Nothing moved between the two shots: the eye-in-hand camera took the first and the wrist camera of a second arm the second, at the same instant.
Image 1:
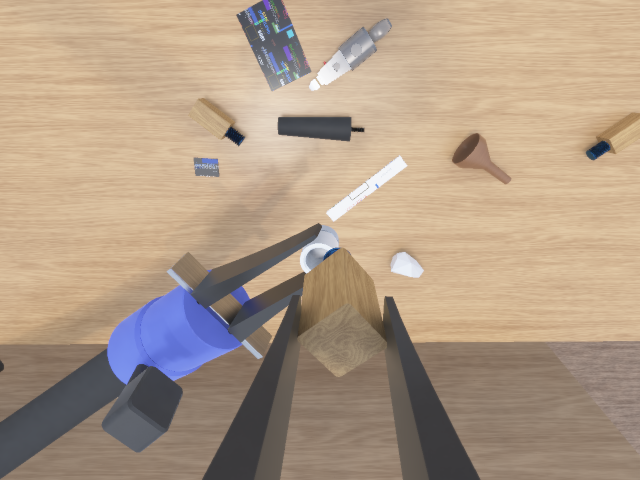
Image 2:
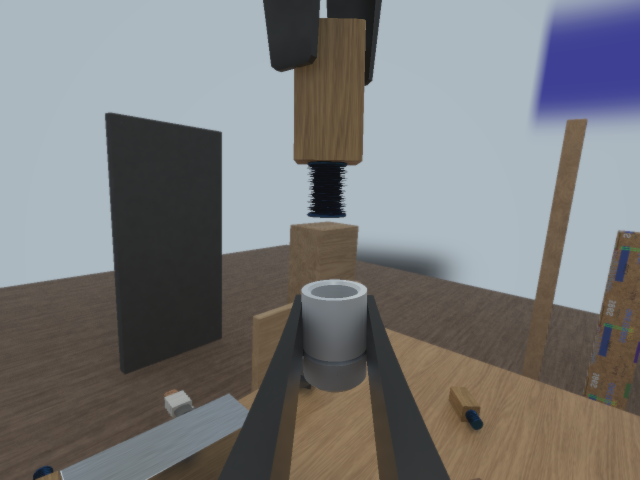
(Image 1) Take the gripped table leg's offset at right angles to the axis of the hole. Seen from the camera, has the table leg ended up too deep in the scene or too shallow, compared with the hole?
Too shallow

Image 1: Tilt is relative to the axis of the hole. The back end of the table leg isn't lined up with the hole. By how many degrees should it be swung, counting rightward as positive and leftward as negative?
-2.3°

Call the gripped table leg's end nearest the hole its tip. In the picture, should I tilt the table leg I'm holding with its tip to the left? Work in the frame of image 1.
No

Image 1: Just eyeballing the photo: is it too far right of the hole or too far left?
It's too far right.

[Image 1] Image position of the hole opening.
(319, 261)

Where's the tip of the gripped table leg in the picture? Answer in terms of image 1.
(337, 260)

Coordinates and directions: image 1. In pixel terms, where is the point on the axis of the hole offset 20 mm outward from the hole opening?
(316, 276)

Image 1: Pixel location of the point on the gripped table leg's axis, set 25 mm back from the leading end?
(339, 283)

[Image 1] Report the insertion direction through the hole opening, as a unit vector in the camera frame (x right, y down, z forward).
[0.05, -0.39, 0.92]

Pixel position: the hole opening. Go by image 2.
(334, 289)

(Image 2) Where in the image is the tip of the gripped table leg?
(326, 216)

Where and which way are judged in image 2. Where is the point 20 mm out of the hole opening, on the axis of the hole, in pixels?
(333, 233)

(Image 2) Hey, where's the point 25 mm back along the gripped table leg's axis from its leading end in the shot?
(327, 150)

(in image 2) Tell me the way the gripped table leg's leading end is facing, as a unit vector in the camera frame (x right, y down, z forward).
[-0.01, 0.99, 0.16]

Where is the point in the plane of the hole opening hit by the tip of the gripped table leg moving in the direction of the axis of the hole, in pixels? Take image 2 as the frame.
(327, 275)

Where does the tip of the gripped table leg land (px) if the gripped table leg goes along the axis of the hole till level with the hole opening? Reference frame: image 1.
(338, 242)

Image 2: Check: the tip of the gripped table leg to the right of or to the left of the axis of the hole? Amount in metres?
Left, 0.0025 m

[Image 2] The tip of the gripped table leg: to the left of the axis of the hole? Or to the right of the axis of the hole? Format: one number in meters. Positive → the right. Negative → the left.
-0.0025
